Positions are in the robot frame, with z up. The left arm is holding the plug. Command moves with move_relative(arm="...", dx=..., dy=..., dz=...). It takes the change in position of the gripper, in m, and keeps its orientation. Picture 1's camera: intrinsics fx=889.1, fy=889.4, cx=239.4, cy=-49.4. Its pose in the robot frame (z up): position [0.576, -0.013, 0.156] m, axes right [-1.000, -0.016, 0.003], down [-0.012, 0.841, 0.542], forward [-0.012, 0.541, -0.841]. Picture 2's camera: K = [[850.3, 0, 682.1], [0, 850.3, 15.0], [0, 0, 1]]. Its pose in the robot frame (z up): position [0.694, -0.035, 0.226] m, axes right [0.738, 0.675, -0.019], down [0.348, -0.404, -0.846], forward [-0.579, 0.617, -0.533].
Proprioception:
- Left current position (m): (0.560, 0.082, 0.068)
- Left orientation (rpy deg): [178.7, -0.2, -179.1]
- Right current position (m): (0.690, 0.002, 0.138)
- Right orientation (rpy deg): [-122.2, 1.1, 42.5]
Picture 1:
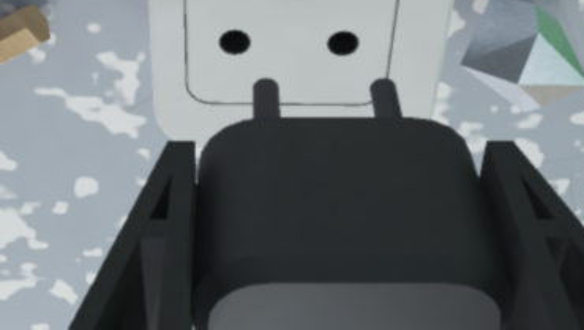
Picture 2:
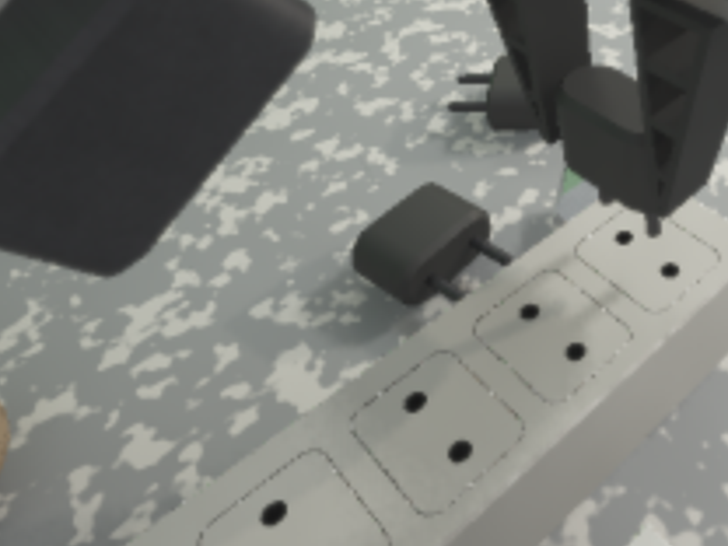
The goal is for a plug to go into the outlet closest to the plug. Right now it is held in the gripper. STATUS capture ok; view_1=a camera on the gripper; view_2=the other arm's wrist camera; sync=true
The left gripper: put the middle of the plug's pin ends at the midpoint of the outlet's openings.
move_relative(arm="left", dx=0.005, dy=0.001, dz=-0.012)
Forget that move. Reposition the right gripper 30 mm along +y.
move_relative(arm="right", dx=0.000, dy=0.030, dz=0.000)
